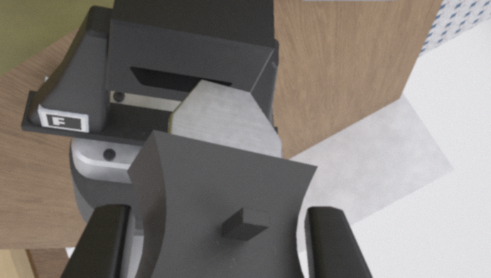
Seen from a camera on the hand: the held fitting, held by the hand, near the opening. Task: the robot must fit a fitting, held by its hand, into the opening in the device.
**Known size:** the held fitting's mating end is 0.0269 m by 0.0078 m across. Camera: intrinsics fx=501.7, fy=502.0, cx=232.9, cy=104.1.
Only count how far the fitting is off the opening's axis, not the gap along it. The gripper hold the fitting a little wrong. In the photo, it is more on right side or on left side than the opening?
Right side
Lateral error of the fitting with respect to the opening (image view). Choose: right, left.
Right
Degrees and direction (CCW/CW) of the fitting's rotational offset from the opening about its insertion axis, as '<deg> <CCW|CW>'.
10 CW
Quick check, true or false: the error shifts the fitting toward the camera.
True
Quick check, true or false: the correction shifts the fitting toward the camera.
False
